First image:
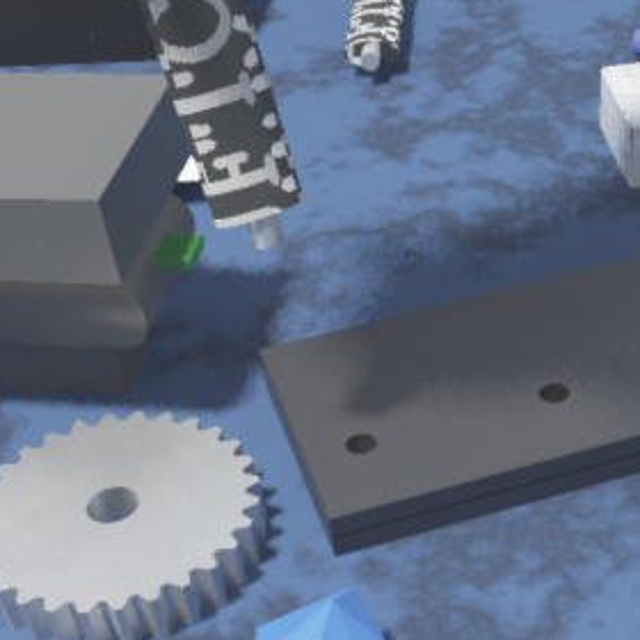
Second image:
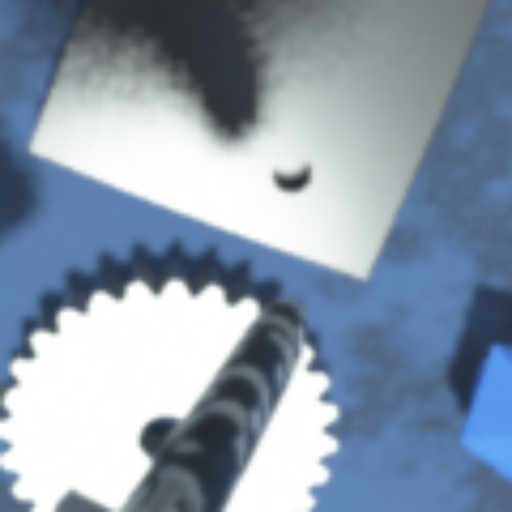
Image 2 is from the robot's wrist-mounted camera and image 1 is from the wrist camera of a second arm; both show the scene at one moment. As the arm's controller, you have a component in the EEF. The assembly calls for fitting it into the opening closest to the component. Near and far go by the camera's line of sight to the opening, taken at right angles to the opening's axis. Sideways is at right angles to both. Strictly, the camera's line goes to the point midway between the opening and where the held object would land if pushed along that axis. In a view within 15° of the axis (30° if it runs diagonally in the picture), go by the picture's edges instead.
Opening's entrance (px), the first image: (361, 443)
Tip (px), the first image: (270, 243)
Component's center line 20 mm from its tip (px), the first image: (233, 127)
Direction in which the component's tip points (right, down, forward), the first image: [0.24, 0.81, 0.54]
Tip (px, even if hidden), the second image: (275, 343)
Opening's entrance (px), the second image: (291, 175)
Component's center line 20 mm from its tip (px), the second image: (231, 416)
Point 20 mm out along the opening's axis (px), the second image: (308, 209)
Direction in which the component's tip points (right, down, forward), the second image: [0.30, -0.16, 0.94]
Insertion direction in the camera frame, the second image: [0.00, -0.19, 0.98]
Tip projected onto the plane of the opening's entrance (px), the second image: (246, 228)
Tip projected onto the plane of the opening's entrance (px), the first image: (306, 447)

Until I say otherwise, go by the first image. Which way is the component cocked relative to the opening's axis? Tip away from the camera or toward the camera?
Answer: Toward

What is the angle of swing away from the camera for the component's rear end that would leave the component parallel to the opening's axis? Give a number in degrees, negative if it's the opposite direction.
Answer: -16

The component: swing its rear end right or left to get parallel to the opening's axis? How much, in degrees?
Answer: Right, 8°

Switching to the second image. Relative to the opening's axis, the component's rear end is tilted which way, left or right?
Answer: Left

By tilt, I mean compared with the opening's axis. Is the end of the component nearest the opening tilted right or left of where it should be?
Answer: right
